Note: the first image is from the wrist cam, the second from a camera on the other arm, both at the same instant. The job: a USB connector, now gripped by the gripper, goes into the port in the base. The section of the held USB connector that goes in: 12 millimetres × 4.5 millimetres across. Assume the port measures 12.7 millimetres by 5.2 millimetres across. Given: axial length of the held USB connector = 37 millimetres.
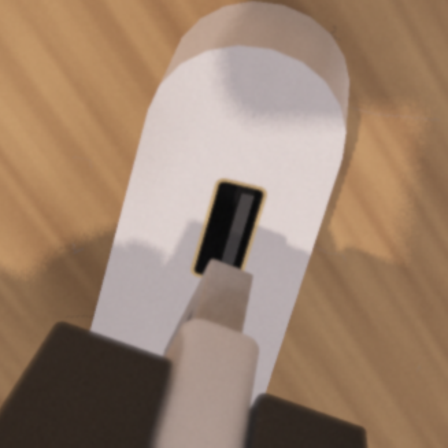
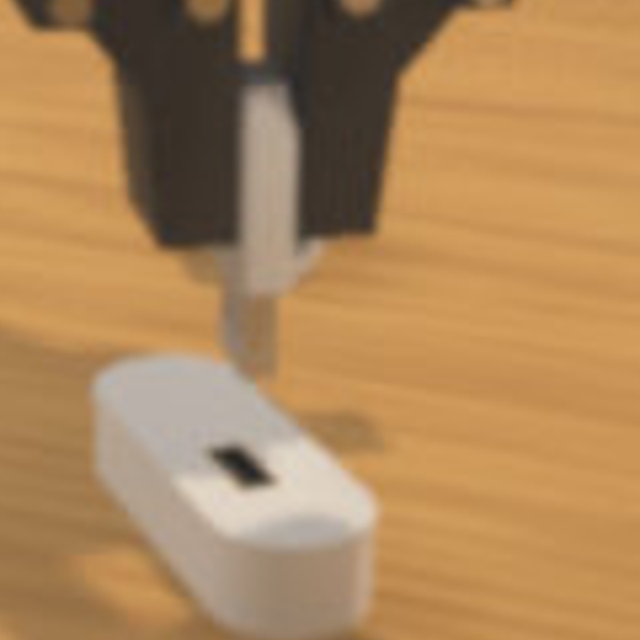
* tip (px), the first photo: [208, 312]
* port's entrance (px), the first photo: [228, 232]
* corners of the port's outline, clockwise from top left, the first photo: [219, 179], [265, 190], [237, 282], [192, 272]
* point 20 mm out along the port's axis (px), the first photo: [199, 352]
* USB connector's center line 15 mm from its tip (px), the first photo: [180, 425]
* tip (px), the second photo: [247, 361]
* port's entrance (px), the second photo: [241, 466]
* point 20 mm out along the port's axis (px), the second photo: [244, 325]
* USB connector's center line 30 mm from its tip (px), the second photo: [251, 130]
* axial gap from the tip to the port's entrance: 15 mm
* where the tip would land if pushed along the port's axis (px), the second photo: [245, 470]
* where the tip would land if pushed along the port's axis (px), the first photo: [230, 224]
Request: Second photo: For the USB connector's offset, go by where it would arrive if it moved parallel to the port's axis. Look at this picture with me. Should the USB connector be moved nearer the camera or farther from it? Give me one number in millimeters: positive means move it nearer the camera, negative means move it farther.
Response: -1 mm
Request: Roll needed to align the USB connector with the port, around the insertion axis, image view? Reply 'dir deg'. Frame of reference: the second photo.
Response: ccw 9
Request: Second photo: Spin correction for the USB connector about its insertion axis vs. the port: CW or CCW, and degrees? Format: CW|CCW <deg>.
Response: CCW 9
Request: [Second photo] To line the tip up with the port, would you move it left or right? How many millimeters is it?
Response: 0 mm
